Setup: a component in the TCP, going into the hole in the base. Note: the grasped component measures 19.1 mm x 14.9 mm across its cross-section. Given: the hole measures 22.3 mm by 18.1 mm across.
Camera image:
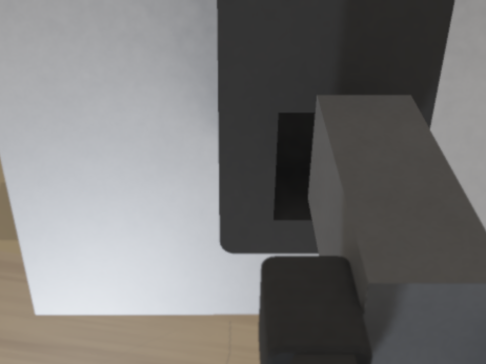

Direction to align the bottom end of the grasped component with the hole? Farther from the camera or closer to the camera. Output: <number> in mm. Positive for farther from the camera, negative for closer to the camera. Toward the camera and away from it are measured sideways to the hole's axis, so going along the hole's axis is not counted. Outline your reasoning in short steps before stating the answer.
Tip at [356, 149], hole at [325, 169]
Gap along the axis ≈ 7.4 mm
Pushed straight in, it lands at [350, 129]
Its miss has a component of 30.8 px closer to the camera
Scale that way ≈ 4.9 px/mm
Offset = 30.8 / 4.9 = 6.3 mm
So: 6.3

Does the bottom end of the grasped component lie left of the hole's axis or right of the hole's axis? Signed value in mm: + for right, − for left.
6.2

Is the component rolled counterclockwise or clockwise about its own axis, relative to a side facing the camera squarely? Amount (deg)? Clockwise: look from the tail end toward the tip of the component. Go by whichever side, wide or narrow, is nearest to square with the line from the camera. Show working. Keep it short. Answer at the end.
Across its tip, its midline runs from [312, 149] to [401, 149]
Square to the camera, that would run from [314, 164] to [400, 133]
So it's rolled about 23° clockwise
So: 23° clockwise

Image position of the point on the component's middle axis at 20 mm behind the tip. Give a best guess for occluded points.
[379, 214]

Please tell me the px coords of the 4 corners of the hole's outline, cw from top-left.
[278, 112], [383, 112], [367, 220], [273, 220]

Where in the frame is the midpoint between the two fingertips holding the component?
[406, 299]

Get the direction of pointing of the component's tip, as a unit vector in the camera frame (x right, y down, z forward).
[0.00, -0.59, 0.81]
